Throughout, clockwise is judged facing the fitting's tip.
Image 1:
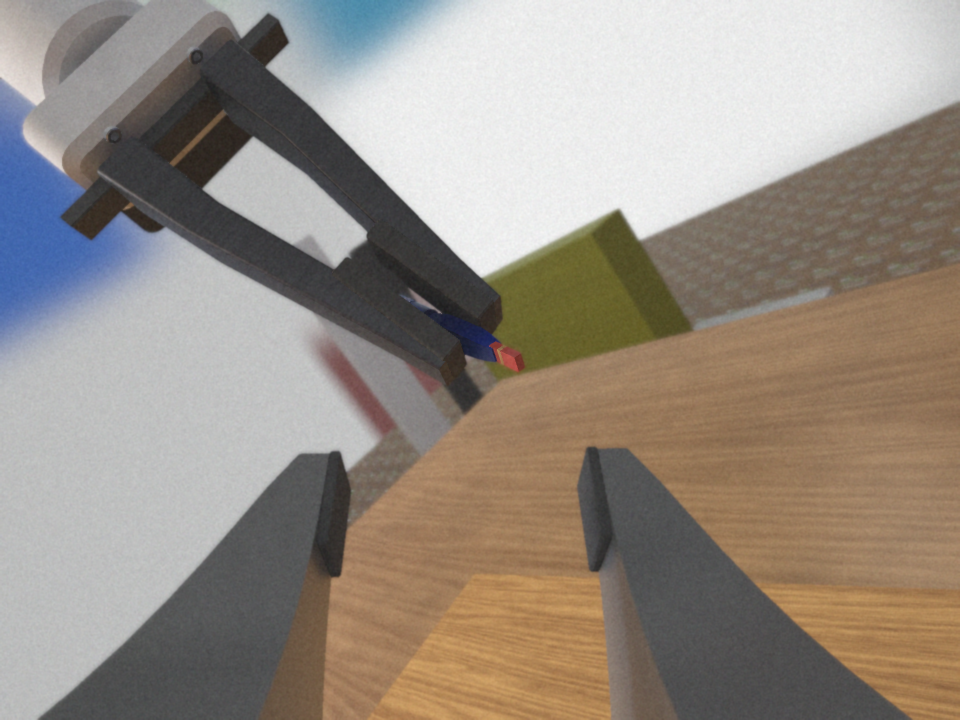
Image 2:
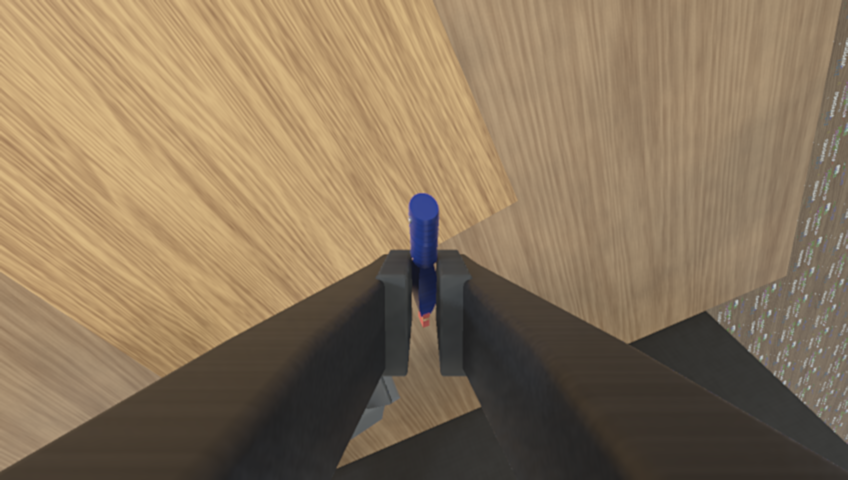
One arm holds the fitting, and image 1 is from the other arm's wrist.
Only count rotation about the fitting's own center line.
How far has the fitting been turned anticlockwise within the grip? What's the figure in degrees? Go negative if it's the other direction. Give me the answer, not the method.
-21
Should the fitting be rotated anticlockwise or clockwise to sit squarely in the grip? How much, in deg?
21° anticlockwise
